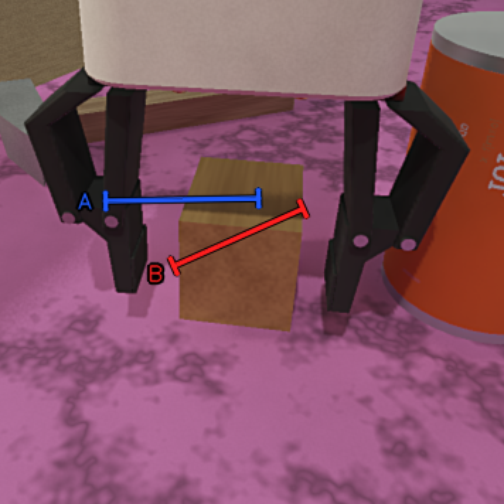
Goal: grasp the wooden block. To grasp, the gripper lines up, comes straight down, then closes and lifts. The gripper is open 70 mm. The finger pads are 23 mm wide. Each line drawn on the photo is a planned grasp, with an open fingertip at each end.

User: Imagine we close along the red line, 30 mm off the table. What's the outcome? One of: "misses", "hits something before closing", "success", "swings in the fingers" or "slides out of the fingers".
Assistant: hits something before closing
